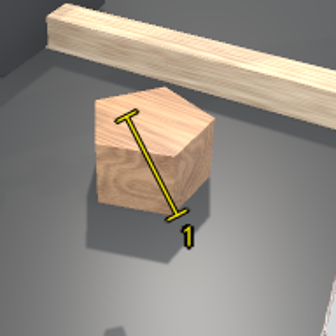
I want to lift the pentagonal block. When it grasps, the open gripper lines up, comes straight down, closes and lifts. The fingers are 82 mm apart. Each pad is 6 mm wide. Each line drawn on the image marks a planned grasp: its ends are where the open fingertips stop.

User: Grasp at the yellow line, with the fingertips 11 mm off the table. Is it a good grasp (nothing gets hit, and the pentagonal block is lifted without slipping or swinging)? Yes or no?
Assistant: Yes
